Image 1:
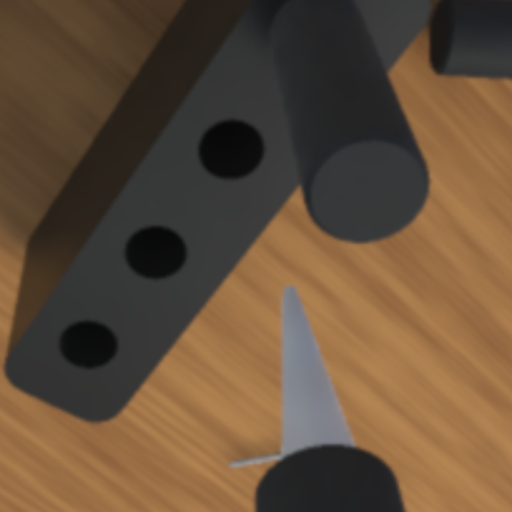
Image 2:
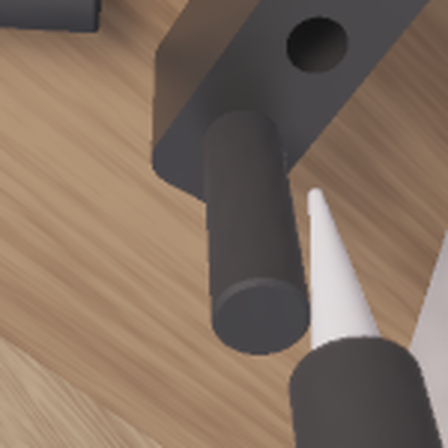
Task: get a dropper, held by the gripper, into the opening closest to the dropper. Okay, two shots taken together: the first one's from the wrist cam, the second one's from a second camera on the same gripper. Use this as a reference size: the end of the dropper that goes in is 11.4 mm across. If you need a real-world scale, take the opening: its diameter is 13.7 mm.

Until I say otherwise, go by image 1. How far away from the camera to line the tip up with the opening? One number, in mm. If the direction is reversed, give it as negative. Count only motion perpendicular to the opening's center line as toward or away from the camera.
1

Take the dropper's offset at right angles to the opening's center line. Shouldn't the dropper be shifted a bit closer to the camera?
No

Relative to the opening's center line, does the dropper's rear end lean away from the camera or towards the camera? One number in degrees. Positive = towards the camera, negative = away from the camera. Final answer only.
0

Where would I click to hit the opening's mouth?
[231, 150]

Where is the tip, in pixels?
[290, 291]

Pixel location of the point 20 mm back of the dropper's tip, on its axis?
[303, 365]

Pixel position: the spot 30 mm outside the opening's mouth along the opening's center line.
[240, 222]

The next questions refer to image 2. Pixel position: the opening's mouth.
[317, 45]

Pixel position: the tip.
[315, 194]

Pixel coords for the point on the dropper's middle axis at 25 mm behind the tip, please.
[333, 282]

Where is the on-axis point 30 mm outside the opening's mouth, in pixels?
[334, 111]

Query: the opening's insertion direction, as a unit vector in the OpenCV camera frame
[0.00, -0.56, 0.83]

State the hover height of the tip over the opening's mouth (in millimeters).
56

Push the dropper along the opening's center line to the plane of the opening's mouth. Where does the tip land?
[287, 54]

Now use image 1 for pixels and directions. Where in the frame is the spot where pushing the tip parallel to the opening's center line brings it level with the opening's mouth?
[263, 140]
